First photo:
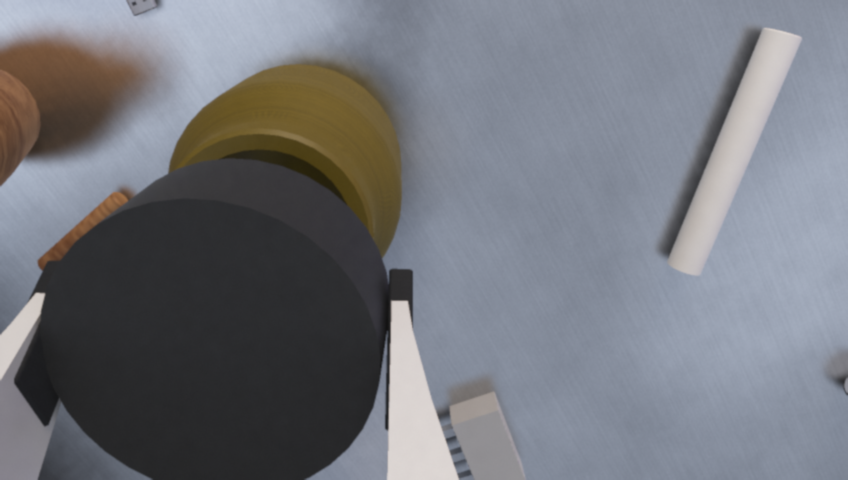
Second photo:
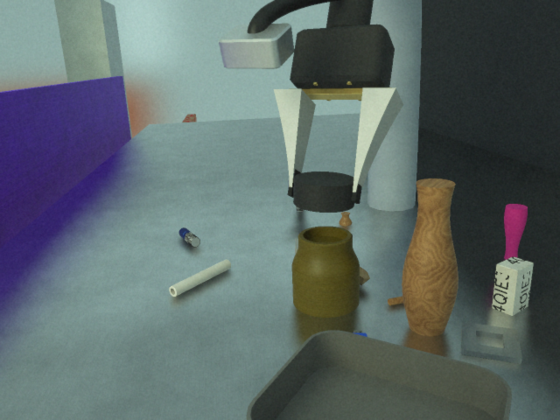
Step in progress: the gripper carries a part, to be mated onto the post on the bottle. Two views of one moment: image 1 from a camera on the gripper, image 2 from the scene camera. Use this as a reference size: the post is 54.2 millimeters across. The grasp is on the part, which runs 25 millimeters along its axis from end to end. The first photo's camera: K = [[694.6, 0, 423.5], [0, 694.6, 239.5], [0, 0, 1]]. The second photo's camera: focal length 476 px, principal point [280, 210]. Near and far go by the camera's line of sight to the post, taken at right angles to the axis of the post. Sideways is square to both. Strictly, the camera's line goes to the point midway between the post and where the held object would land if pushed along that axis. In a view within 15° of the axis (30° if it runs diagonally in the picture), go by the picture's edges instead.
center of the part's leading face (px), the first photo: [248, 296]
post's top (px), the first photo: [266, 236]
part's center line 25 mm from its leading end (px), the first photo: [211, 359]
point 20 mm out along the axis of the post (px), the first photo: [250, 266]
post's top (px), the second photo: [325, 234]
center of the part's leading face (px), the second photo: [323, 203]
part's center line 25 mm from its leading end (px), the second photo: [324, 178]
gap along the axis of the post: 32 mm
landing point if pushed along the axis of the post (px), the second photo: [324, 233]
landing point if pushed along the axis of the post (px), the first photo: [273, 243]
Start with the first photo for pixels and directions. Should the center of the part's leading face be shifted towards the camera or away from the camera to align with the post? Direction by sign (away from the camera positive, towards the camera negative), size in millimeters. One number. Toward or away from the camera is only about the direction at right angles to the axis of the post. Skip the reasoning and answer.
-1
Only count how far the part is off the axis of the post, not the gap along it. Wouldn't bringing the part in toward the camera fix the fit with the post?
Yes
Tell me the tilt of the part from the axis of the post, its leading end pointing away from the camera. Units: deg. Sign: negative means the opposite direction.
-3
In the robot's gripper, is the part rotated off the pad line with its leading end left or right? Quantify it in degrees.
right, 3°
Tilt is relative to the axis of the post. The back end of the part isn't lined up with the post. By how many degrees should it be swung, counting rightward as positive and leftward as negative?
+2°
